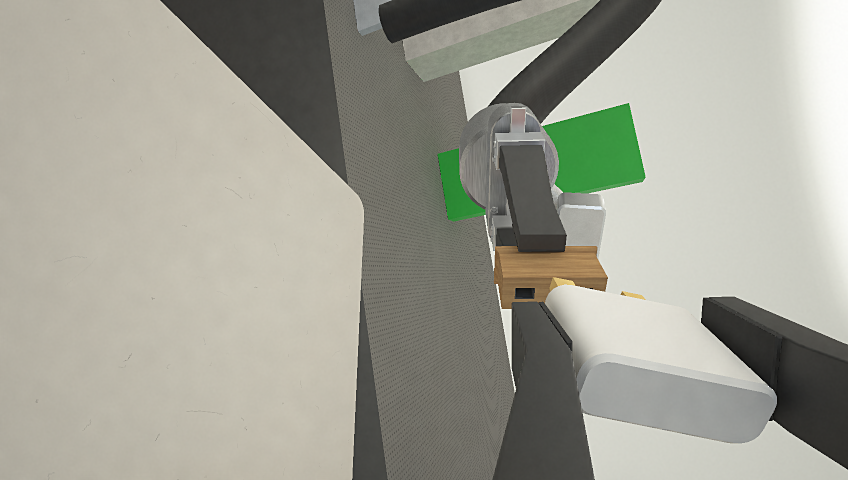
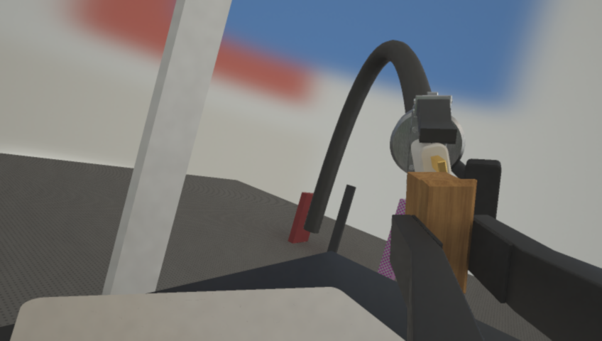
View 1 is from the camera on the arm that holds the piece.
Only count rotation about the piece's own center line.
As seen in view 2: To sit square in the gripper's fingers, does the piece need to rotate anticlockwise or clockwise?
clockwise

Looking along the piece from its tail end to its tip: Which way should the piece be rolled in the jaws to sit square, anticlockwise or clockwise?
anticlockwise

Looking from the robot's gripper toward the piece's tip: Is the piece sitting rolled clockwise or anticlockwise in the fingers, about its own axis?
clockwise

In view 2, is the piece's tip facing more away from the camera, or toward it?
toward
